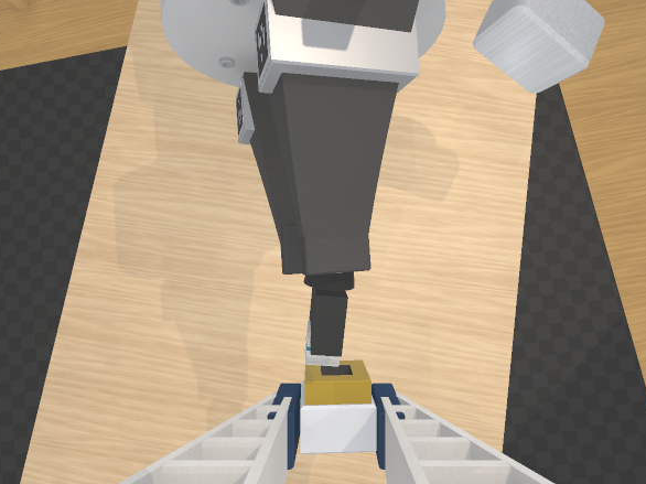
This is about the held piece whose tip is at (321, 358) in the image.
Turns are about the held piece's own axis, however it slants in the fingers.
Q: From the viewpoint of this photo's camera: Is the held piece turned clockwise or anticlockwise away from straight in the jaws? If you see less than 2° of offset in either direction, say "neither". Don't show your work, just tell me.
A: Clockwise
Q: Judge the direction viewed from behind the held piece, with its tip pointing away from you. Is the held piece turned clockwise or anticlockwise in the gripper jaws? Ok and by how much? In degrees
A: 14.0° clockwise
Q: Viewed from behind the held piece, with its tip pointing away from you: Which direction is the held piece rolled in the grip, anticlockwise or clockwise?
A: Clockwise
